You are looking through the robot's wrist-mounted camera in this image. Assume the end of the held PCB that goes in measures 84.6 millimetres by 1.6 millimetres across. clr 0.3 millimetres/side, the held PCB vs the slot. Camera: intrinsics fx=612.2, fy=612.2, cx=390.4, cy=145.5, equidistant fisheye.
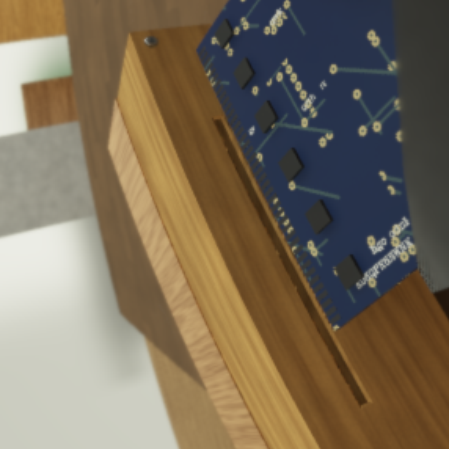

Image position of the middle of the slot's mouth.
(282, 250)

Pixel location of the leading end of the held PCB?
(256, 175)

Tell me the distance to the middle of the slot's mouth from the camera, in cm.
15.3 cm

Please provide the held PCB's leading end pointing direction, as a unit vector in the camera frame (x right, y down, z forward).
[-0.62, 0.62, 0.49]

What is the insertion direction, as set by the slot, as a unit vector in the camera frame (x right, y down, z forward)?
[-0.43, 0.58, 0.69]

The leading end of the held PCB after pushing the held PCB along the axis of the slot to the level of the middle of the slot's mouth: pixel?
(245, 198)

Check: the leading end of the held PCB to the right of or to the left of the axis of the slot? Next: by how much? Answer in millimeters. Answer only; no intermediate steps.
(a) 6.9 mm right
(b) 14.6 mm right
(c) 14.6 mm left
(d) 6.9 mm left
c

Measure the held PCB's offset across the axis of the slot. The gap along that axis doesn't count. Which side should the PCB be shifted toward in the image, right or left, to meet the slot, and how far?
Right, 14.6 mm

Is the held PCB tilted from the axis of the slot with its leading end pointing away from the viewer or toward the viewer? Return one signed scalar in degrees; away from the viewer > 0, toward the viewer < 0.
-13

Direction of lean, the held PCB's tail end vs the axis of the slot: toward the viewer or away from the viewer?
away

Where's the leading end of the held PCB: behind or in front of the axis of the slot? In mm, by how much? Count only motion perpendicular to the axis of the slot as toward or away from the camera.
8.2 mm behind
